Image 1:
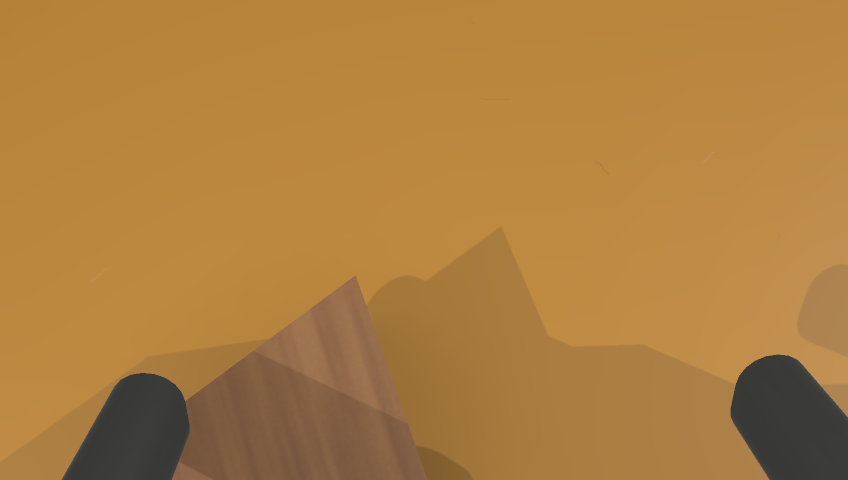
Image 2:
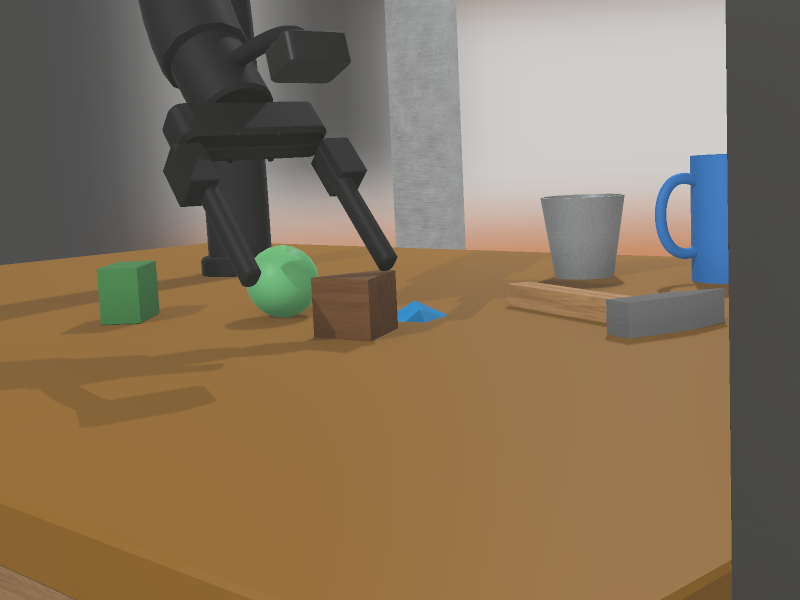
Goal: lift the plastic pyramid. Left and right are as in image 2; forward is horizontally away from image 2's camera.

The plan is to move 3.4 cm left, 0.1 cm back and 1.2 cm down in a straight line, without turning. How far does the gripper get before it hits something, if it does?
About 0.3 cm
